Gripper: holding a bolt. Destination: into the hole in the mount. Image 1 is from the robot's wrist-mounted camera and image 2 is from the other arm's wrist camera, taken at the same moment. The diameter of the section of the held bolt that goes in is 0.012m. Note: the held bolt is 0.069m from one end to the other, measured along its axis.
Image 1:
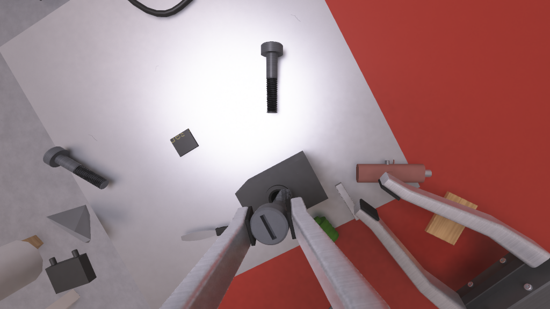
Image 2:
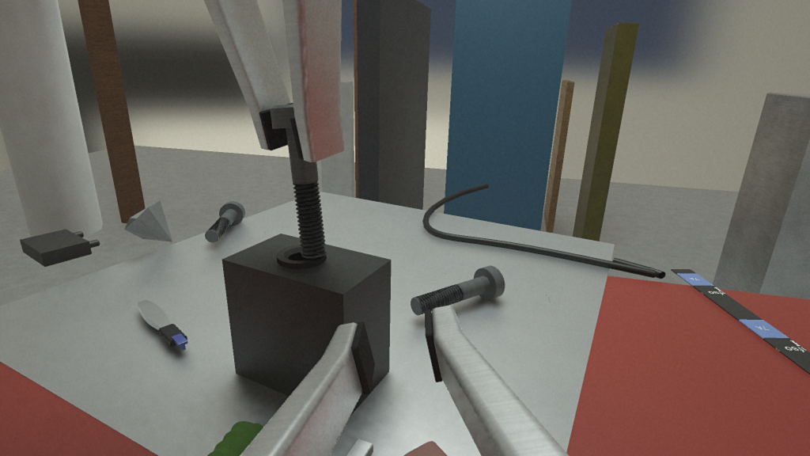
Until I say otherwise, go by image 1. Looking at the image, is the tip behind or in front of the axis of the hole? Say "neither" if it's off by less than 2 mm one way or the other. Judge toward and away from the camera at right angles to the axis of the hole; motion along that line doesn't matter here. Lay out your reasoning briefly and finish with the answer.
Image 1: tip at (285, 195), hole at (278, 199)
Image 2: tip at (314, 254), hole at (301, 253)
Let g be the gap along the axis, d the offset away from image 1's camera, and s the offset to the right in image 1
s ≈ 5.5 mm
In image 1 it looks -4.5 mm out along the axis: 0.27 g + 0.96 d - 0.05 s = -4.5
In image 2 it looks -1.0 mm out along the axis: 0.92 g - 0.09 d - 0.38 s = -1.0
Solving: g = 0.7 mm, d = -4.6 mm
Answer: In front
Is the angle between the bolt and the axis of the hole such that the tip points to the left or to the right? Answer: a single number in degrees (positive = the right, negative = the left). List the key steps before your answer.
Tip at (285, 195)
50 mm back along its center line: (274, 215)
If it were straight, that would be at (283, 214)
The difference has a component of 9.0 px to the left
At about 1.56 px/mm, that's 9.0 / 1.56 = 5.8 mm
Its back end leans asin(5.8 / 50) = 7° that way, so its tip points to the right
Answer: 7
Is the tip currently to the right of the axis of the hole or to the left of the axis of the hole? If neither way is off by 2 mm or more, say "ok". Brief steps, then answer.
Tip at (285, 195), hole at (278, 199)
Gap along the axis ≈ 0.8 mm
Pushed straight in, it lands at (285, 194)
Its miss has a component of 6.6 px to the right
Scale that way ≈ 1.19 px/mm
Offset = 6.6 / 1.19 = 5.5 mm
Answer: Right
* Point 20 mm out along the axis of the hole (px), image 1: (277, 206)
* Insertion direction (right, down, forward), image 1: [0.07, -0.09, 0.99]
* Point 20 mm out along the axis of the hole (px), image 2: (299, 213)
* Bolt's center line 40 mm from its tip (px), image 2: (304, 170)
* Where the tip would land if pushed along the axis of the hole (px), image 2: (314, 256)
